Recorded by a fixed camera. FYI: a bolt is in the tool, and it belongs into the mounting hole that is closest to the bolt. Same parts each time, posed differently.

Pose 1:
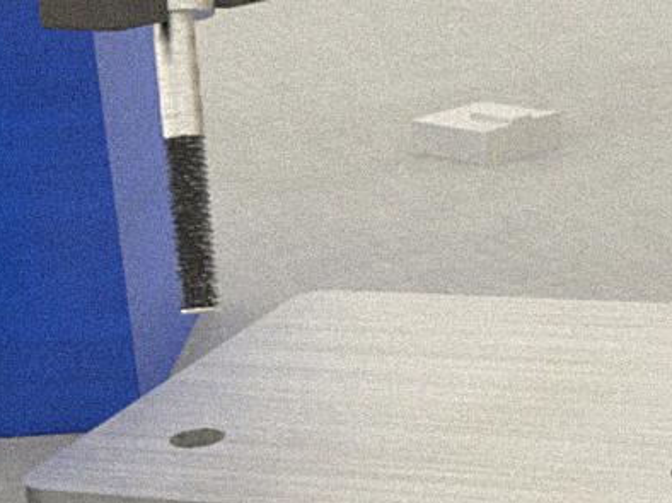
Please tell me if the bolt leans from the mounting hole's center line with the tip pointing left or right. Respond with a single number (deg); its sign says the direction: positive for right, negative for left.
-1
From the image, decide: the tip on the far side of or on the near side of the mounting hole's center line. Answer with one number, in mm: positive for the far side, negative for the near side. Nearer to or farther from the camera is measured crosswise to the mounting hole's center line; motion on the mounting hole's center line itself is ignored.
1.0
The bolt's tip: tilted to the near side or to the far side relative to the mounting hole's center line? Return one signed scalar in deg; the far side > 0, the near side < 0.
-19
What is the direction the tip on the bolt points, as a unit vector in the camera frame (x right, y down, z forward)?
[0.10, 1.00, 0.00]
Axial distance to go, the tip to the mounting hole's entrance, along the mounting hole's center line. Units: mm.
14.3 mm

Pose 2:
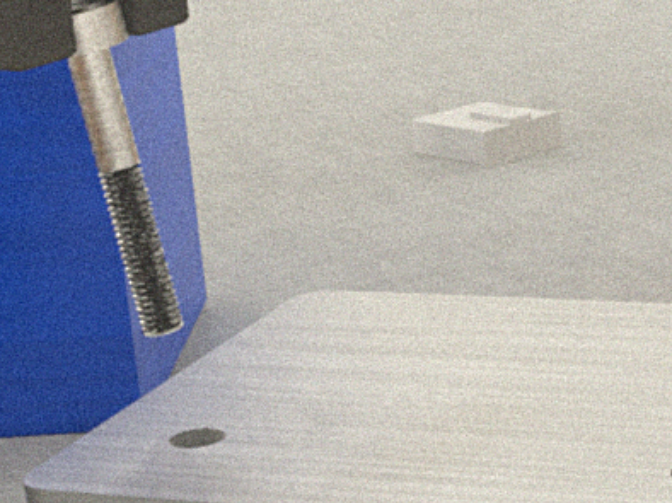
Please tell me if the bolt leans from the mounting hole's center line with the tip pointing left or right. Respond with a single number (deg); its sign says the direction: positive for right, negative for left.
8
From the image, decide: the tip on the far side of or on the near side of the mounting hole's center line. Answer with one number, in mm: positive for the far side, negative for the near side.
6.1
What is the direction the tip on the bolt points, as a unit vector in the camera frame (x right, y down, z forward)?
[0.22, 0.92, 0.32]
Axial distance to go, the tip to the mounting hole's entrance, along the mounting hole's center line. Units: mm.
11.3 mm

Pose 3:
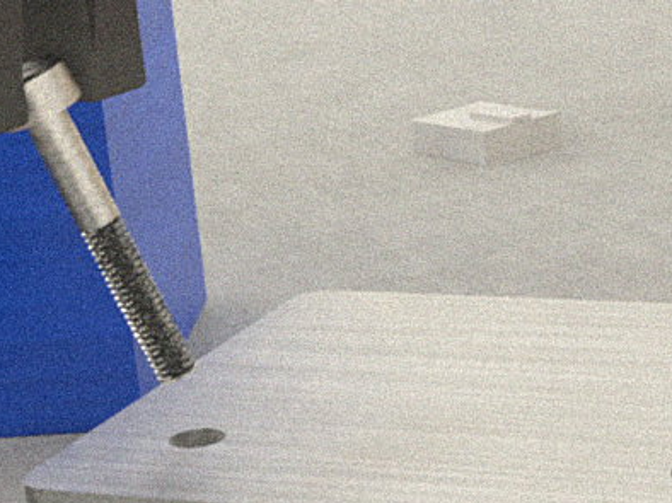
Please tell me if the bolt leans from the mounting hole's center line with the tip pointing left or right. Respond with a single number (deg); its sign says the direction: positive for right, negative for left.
19
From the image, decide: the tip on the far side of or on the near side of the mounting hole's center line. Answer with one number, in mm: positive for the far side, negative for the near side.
0.9
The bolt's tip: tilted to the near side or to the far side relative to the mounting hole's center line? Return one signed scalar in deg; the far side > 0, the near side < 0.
1
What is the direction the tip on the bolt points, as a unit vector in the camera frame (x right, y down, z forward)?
[0.40, 0.84, 0.35]
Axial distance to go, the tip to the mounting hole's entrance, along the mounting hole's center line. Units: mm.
7.5 mm

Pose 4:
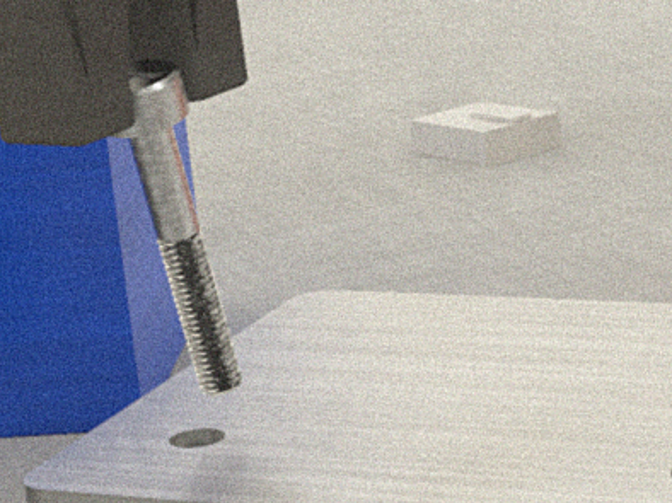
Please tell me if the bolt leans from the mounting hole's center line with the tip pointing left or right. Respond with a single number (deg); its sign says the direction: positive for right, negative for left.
8
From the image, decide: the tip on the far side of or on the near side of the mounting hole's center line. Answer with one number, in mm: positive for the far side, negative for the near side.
0.1
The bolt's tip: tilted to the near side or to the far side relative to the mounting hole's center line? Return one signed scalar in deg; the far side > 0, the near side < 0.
10
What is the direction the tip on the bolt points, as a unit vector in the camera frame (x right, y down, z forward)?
[0.20, 0.85, 0.49]
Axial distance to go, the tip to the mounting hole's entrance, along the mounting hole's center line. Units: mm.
5.8 mm

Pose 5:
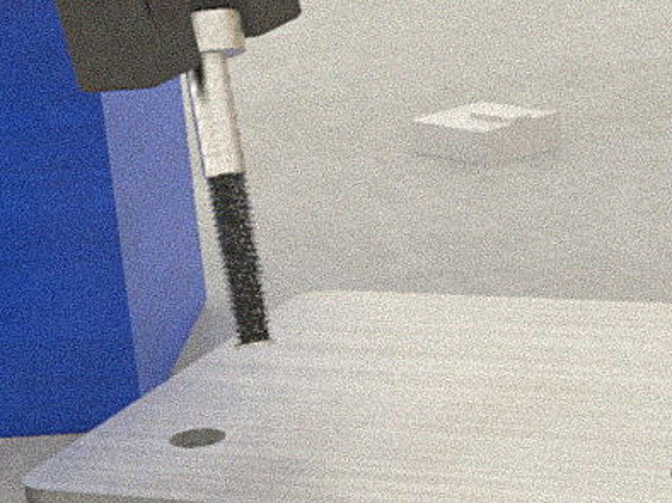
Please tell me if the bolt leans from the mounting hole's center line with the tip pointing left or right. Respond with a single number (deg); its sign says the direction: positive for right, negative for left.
3
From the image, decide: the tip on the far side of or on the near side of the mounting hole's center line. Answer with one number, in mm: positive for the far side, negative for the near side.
2.3
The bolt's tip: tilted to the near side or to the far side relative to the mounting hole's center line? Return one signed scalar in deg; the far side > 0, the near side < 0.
-19
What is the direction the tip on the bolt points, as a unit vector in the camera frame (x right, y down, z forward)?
[0.17, 0.98, 0.01]
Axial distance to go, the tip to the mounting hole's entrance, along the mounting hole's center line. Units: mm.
9.3 mm

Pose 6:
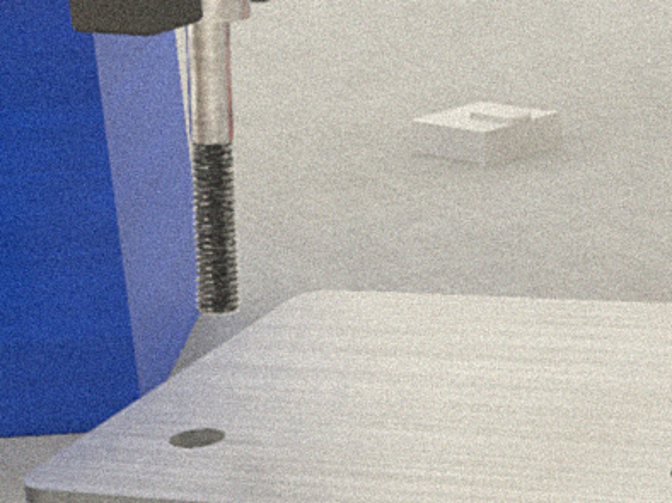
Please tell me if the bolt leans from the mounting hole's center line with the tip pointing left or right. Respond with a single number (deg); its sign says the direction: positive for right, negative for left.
-4
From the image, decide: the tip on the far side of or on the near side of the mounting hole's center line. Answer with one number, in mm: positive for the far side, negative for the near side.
4.8
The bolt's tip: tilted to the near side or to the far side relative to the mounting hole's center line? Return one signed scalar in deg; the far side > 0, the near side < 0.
-1
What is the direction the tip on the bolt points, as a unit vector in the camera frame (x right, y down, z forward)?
[0.01, 0.96, 0.30]
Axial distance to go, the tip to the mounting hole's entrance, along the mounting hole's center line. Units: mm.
13.1 mm

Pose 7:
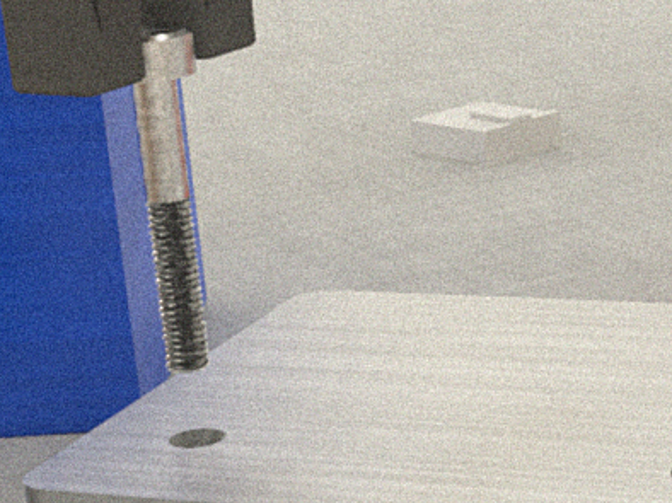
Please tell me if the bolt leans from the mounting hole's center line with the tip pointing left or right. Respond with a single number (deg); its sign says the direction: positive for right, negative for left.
0
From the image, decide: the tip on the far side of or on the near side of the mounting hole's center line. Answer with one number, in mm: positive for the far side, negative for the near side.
0.0
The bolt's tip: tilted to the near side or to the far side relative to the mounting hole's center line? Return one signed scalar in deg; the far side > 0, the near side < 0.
0
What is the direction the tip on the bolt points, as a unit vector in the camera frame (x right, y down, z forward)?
[0.08, 0.94, 0.32]
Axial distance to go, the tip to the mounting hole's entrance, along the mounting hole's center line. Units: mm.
8.4 mm

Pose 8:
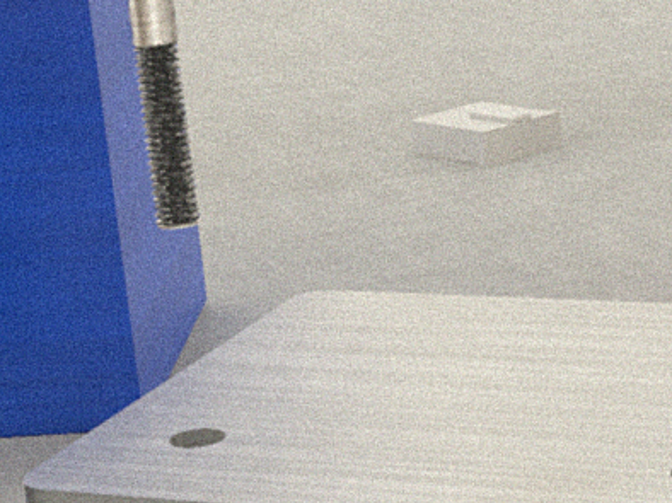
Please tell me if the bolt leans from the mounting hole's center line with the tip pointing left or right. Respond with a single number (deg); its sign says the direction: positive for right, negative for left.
0
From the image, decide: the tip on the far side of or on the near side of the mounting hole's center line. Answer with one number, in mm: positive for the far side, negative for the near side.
-5.5
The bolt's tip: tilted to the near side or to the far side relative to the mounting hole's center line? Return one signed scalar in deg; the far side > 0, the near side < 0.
-3
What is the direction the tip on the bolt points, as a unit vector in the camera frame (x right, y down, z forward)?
[0.09, 0.96, 0.27]
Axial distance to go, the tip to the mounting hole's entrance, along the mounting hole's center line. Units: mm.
26.0 mm
